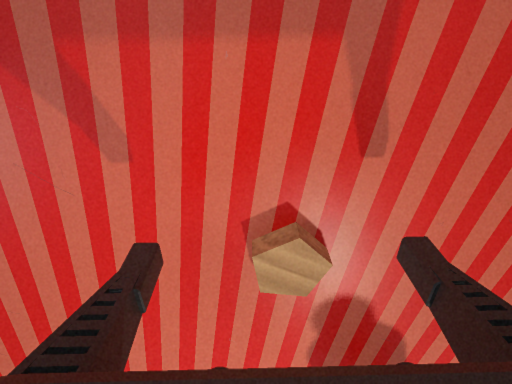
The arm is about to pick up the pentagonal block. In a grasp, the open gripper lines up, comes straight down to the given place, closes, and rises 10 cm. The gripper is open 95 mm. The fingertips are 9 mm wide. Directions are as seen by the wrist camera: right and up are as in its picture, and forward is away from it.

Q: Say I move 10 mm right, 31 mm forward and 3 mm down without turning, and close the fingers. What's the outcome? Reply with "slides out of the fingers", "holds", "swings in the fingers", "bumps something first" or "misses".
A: holds

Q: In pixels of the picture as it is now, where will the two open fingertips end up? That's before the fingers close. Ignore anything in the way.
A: [201, 246] and [387, 242]
